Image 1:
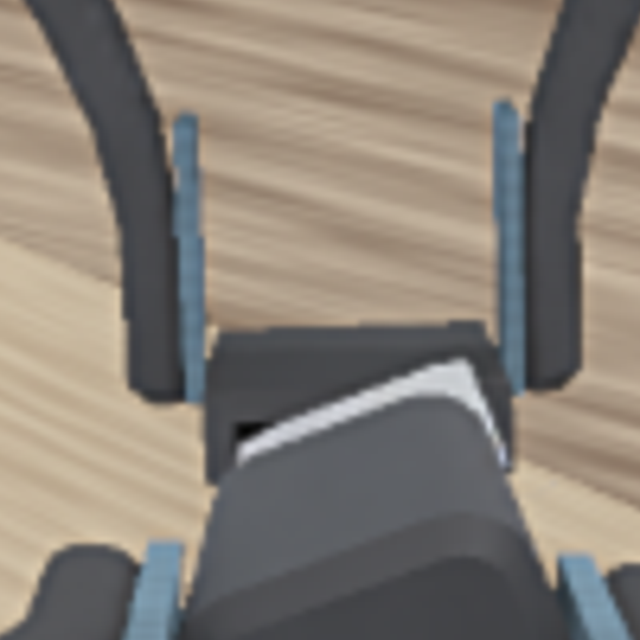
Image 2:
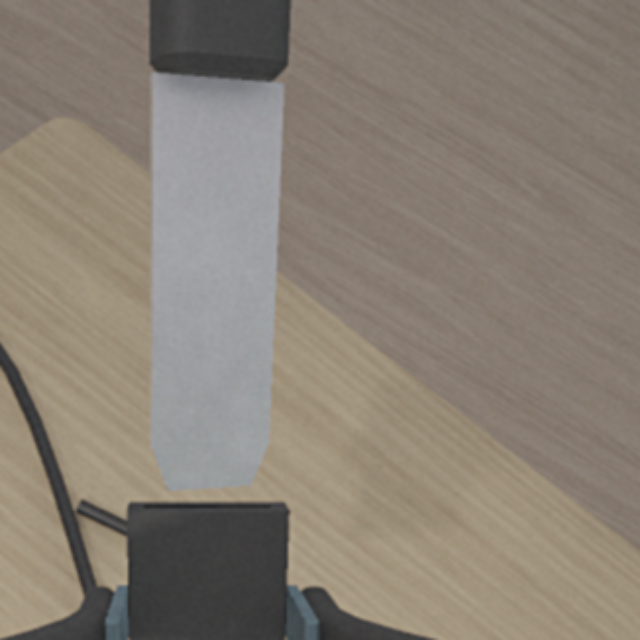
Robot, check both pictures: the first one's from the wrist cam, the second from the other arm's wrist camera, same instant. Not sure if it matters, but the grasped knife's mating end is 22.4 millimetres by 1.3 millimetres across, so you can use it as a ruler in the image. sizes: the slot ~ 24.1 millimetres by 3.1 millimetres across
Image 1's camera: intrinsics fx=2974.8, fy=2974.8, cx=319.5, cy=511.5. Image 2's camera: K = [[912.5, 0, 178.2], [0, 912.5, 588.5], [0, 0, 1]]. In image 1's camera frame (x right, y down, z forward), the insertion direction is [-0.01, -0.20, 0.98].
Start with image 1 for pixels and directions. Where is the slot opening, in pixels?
x=358, y=434
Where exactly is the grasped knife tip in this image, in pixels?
x=355, y=399
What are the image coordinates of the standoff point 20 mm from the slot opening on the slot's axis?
x=362, y=472
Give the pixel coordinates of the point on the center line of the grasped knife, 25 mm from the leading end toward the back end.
x=357, y=434
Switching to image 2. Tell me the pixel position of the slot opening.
x=207, y=506
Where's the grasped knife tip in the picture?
x=209, y=487
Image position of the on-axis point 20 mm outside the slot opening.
x=208, y=398
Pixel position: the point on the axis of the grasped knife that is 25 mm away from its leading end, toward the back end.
x=212, y=346
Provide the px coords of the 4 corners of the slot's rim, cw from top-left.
x=143, y=504, x=270, y=504, x=272, y=508, x=143, y=508
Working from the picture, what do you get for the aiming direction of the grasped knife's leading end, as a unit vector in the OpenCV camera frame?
[-0.01, 0.94, 0.33]
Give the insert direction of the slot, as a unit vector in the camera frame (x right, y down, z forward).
[0.00, 0.96, 0.29]
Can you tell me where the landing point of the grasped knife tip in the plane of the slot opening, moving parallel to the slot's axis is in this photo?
x=209, y=511
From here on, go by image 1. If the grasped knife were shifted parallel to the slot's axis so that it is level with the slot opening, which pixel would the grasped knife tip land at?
x=354, y=392
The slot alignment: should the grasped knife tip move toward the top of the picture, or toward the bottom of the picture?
Down
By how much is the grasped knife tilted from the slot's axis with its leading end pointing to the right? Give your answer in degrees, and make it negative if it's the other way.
1
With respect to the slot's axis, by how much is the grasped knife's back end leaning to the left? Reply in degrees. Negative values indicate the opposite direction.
1
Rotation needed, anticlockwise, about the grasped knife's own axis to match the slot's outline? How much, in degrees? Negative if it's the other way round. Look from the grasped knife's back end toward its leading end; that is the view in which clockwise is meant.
-19
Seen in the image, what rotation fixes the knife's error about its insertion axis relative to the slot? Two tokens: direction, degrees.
clockwise 19
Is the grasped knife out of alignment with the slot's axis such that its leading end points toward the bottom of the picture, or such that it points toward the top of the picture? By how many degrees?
2° down
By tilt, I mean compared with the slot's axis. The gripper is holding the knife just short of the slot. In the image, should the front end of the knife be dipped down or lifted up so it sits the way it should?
up
